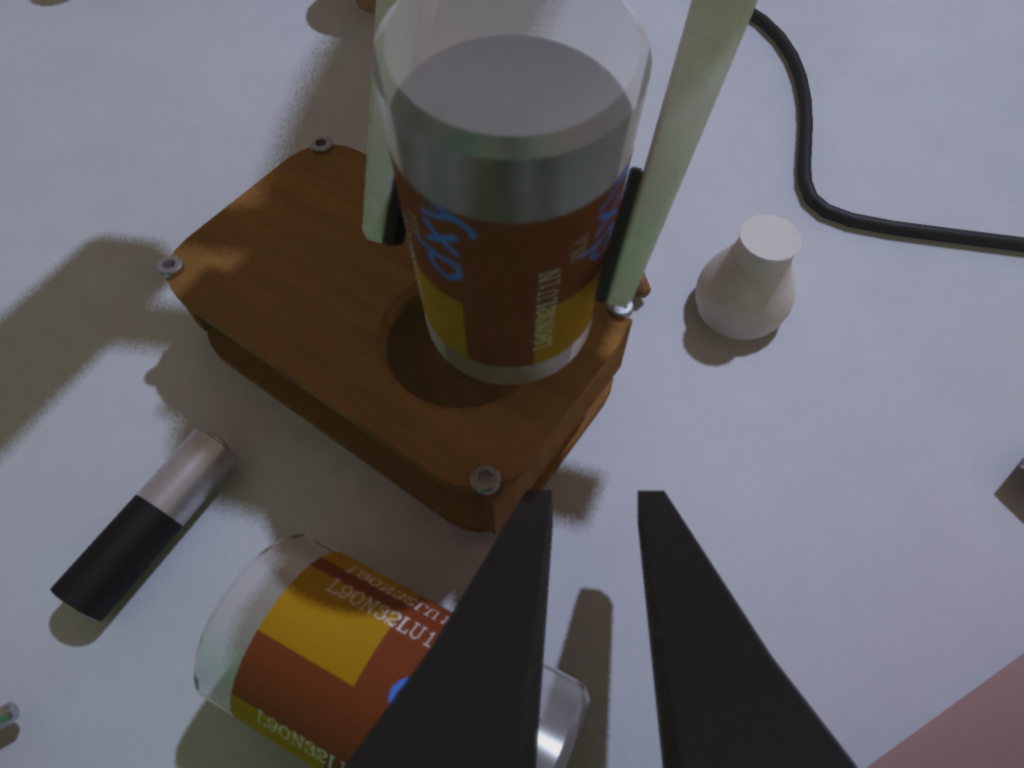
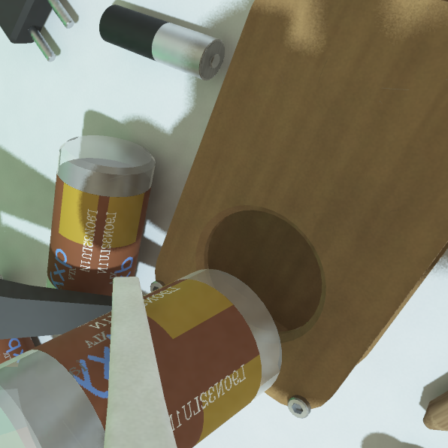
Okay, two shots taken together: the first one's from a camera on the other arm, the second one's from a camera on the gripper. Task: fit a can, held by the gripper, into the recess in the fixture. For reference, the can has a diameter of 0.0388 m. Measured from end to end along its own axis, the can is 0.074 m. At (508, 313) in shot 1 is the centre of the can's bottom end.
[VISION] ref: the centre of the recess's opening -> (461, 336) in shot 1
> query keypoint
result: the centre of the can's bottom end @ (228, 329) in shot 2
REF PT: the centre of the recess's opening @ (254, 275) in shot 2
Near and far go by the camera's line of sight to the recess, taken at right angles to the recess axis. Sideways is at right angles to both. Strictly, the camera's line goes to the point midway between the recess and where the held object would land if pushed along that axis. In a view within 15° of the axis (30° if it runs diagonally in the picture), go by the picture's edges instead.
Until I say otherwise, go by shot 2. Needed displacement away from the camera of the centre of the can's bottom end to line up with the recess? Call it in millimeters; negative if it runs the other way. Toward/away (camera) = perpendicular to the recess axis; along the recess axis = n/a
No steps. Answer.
-9.1
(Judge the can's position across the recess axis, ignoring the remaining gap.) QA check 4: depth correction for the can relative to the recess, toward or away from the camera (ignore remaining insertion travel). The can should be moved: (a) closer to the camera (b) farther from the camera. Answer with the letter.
a
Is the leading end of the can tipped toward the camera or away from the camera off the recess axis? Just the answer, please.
toward
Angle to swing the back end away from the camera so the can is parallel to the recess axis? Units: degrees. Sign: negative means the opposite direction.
-6
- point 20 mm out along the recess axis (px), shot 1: (455, 287)
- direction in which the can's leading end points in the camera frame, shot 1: [-0.01, 0.41, 0.91]
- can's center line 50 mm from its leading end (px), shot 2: (94, 410)
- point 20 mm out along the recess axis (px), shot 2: (218, 298)
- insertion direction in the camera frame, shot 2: [0.68, -0.25, 0.69]
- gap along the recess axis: 13.9 mm
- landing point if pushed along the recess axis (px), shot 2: (252, 312)
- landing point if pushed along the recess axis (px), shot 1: (509, 345)
